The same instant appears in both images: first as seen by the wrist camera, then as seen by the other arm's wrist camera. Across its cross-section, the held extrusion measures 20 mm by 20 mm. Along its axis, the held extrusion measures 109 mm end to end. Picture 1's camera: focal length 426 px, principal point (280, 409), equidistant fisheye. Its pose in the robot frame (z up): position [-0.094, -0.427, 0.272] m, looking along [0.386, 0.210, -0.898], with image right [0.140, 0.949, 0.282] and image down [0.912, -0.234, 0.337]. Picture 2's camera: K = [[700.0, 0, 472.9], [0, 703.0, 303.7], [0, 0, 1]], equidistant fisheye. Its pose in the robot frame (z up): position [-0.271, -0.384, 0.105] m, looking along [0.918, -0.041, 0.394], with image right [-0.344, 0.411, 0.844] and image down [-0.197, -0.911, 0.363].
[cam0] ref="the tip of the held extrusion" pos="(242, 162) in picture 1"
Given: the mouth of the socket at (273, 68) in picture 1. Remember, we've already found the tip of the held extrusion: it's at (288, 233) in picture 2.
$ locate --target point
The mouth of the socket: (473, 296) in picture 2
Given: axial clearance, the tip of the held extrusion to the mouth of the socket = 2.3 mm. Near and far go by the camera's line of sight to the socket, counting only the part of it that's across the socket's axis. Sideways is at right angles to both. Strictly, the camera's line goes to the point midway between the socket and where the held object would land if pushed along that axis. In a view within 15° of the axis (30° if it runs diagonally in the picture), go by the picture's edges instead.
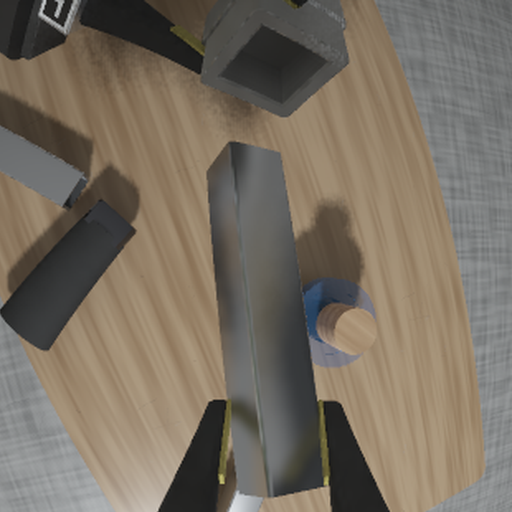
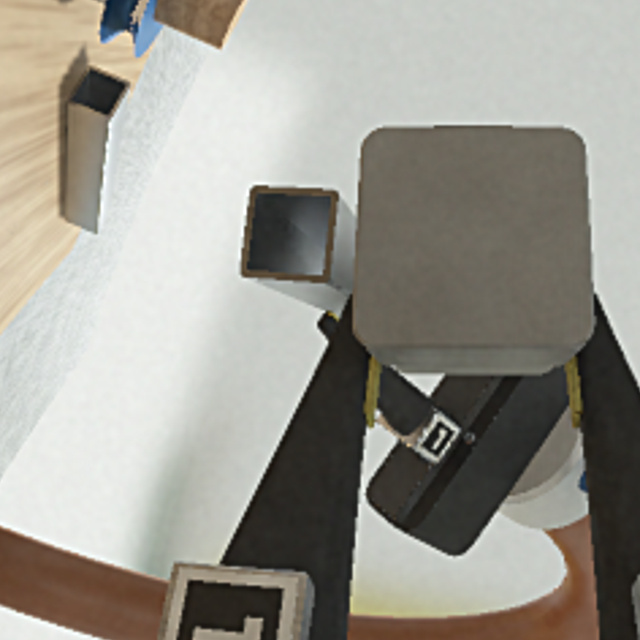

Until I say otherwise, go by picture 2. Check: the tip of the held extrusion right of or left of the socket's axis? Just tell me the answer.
left
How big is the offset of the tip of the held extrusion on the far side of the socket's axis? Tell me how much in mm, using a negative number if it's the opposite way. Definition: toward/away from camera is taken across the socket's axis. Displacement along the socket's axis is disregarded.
29.9
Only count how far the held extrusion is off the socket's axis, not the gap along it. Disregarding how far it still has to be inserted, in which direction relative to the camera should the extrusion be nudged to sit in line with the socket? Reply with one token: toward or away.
toward
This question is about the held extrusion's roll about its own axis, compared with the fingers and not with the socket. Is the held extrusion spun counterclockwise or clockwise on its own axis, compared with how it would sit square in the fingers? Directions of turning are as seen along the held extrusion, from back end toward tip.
clockwise
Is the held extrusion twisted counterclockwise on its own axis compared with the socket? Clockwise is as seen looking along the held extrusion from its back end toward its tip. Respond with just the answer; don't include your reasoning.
yes
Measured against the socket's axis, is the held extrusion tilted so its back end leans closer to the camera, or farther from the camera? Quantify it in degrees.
6.9 degrees farther
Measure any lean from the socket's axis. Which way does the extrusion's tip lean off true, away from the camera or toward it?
Toward
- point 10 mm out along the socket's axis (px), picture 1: (273, 89)
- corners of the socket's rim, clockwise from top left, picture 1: (262, 26), (329, 62), (282, 105), (219, 78)
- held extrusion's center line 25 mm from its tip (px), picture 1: (249, 222)
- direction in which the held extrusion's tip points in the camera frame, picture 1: [-0.12, -0.99, 0.06]
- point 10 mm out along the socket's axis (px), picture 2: (473, 307)
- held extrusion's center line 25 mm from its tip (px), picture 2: (314, 252)
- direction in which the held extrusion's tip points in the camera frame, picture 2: [0.01, -0.09, -1.00]
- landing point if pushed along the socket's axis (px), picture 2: (285, 229)
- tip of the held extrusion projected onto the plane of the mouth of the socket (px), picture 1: (243, 158)
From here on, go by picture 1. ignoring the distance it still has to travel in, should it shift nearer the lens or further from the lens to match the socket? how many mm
nearer the lens, 40.4 mm
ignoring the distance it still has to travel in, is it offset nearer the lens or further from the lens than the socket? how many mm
further from the lens, 40.4 mm
